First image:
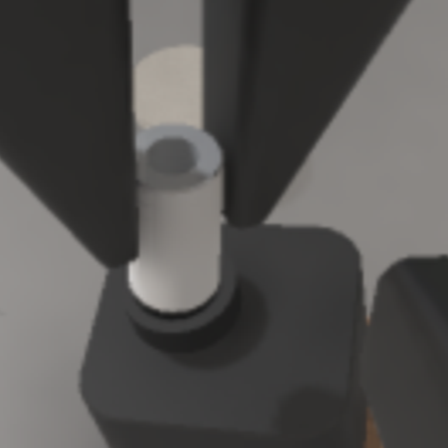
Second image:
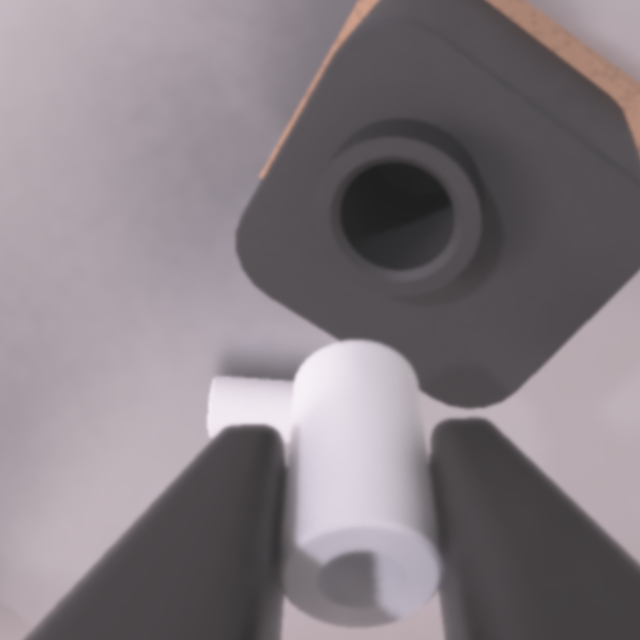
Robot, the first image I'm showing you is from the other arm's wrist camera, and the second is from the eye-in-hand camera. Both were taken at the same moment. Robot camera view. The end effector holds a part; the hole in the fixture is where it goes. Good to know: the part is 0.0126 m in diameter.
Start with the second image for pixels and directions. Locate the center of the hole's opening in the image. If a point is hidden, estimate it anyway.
[395, 222]
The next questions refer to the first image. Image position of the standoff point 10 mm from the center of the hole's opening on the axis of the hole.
[165, 245]
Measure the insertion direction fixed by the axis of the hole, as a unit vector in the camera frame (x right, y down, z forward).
[0.25, 0.62, 0.75]
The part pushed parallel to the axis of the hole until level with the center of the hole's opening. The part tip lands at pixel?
[195, 338]
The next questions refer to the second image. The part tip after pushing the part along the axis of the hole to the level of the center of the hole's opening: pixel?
[381, 307]
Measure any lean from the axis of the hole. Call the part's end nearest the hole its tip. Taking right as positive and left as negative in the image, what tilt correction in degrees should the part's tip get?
11.0°
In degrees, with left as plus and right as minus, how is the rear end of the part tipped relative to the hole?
-11.0°
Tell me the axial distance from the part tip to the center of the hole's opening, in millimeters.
17.0
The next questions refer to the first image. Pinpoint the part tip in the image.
[173, 275]
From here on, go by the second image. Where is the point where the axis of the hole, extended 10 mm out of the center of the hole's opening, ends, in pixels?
[381, 263]
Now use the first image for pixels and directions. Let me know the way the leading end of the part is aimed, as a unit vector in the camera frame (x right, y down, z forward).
[0.06, 0.68, 0.73]
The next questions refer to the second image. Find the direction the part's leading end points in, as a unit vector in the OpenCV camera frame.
[-0.04, -0.59, 0.81]
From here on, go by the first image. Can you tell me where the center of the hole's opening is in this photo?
[177, 282]
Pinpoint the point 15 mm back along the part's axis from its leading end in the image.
[173, 202]
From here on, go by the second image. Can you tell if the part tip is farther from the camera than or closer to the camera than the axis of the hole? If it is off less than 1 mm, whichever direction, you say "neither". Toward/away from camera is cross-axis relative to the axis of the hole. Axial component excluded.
farther
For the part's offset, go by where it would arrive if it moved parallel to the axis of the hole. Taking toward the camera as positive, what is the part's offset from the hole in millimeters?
-11.1 mm
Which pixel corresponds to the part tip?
[356, 392]
